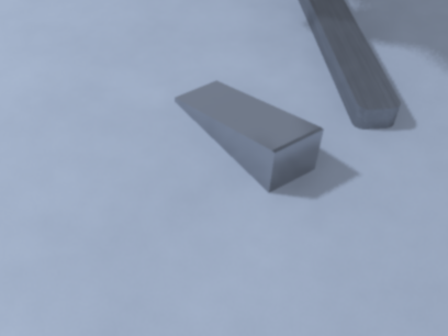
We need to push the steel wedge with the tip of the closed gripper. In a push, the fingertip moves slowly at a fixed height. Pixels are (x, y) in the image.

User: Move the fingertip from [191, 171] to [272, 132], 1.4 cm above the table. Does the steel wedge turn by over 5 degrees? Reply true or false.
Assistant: true

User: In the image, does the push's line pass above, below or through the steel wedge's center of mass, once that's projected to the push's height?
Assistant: Below it

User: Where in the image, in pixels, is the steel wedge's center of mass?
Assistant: [254, 132]

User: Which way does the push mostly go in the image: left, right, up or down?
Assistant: right
